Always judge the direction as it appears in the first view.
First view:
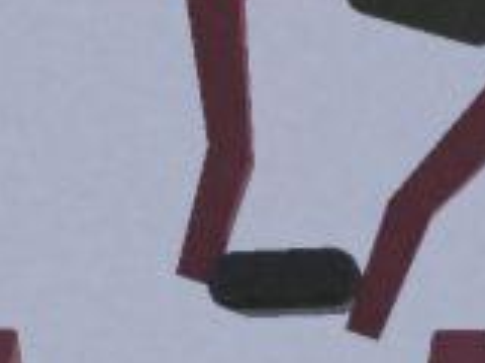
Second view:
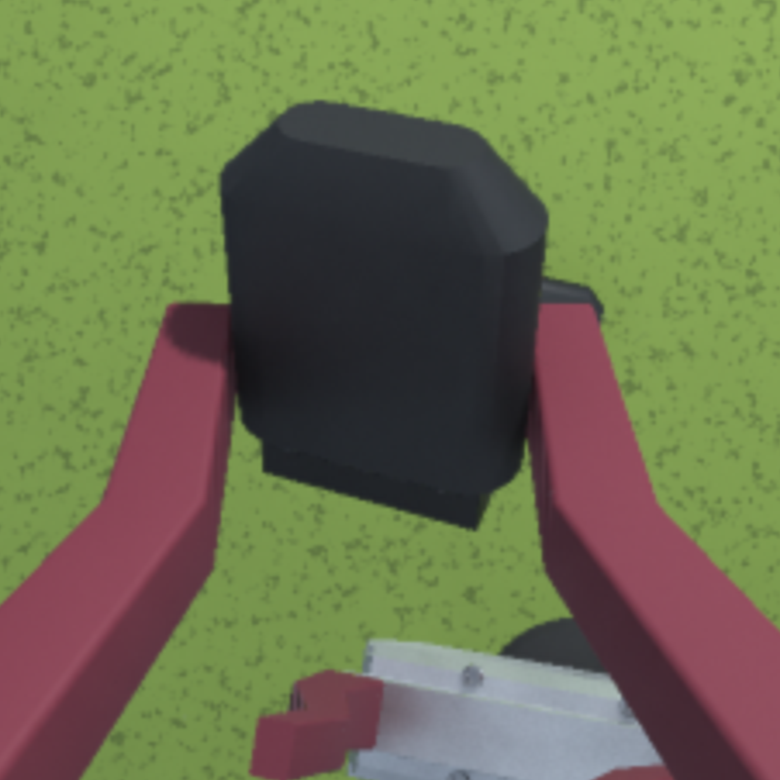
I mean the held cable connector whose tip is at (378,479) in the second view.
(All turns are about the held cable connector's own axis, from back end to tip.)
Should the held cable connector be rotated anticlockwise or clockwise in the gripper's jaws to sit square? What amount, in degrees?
20° clockwise
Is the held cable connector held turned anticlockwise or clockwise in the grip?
anticlockwise
